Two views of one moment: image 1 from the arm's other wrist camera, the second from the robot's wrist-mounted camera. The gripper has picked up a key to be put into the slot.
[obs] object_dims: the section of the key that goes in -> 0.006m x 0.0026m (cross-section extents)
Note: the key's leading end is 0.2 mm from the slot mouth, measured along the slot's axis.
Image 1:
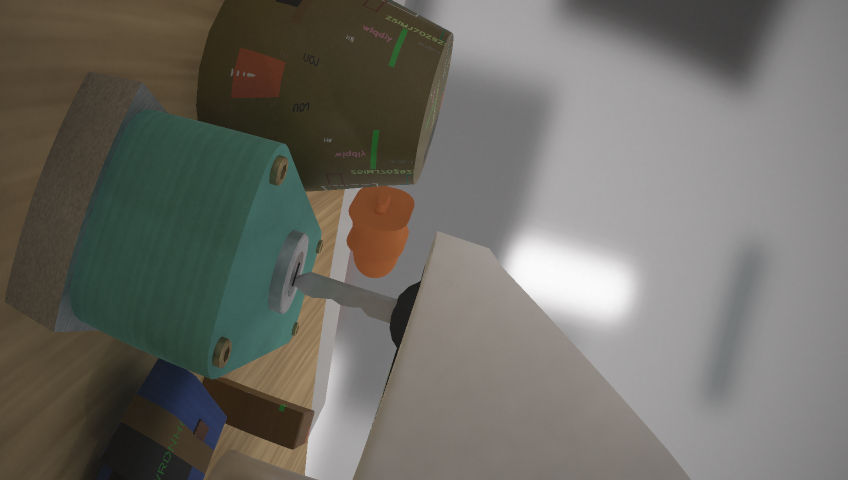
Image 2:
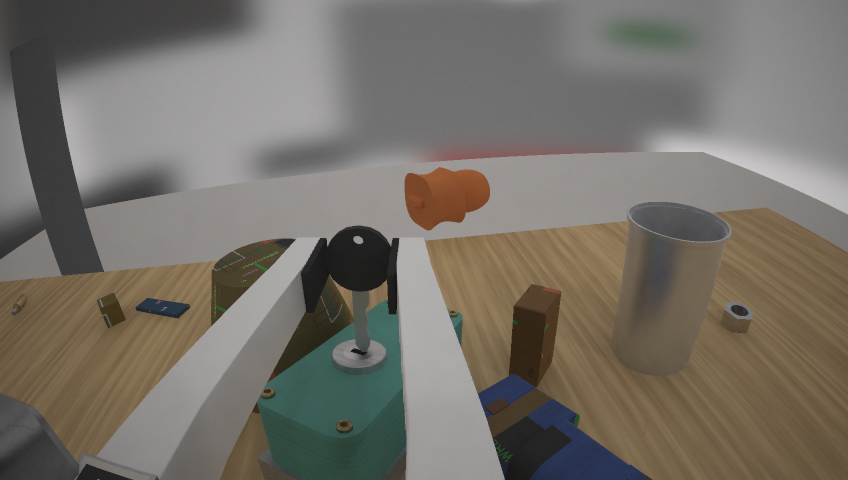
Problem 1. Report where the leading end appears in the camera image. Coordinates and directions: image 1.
(296, 280)

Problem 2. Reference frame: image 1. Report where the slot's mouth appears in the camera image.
(295, 274)

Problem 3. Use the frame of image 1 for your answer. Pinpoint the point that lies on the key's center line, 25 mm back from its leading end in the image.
(388, 309)

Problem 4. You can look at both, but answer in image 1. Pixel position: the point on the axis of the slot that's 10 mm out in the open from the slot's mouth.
(333, 285)

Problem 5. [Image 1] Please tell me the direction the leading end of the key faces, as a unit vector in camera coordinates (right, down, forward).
[-0.95, -0.30, -0.06]

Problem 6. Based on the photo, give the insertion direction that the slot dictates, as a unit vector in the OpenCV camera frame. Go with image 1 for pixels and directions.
[-0.95, -0.28, -0.10]

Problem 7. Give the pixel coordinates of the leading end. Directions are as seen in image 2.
(364, 349)

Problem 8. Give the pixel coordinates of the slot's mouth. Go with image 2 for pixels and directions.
(358, 351)

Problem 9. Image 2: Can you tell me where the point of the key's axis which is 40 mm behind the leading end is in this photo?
(358, 253)

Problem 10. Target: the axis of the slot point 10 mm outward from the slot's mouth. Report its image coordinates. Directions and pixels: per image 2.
(357, 329)

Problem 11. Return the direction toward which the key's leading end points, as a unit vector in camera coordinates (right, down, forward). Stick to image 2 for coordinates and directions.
[-0.01, 0.95, 0.32]

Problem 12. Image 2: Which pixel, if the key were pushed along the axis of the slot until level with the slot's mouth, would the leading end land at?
(364, 350)

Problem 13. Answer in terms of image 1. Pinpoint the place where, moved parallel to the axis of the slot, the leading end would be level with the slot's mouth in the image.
(295, 279)

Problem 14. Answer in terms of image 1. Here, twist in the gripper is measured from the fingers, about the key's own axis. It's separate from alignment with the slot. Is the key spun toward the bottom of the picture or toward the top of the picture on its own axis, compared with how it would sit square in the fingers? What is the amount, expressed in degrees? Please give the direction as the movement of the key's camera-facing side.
0.0°

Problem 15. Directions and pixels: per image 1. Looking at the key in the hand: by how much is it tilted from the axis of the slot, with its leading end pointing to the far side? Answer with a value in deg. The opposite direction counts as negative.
+2.1

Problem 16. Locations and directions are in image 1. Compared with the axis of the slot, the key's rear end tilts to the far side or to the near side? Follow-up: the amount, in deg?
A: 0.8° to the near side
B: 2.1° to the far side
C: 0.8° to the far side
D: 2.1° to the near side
D

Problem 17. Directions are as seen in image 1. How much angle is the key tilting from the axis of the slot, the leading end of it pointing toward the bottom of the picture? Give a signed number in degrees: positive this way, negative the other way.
-1.3

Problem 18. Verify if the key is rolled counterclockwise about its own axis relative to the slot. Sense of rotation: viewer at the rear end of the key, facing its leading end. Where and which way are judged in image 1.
yes

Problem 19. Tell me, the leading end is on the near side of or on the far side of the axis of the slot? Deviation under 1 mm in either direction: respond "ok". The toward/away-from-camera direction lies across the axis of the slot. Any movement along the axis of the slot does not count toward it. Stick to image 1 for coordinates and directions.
far side

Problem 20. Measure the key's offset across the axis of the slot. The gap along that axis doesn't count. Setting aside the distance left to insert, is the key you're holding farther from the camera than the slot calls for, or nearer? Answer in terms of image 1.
Farther

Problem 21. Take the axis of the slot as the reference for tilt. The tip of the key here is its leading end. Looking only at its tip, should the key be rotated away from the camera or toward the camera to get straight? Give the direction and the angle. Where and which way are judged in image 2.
Toward the camera, 2.4°

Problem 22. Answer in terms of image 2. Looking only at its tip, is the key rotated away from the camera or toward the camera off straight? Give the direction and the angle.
Away from the camera, 2.4°

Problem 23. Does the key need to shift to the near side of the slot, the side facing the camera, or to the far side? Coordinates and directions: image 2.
near

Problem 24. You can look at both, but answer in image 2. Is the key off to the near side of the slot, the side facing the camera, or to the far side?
far
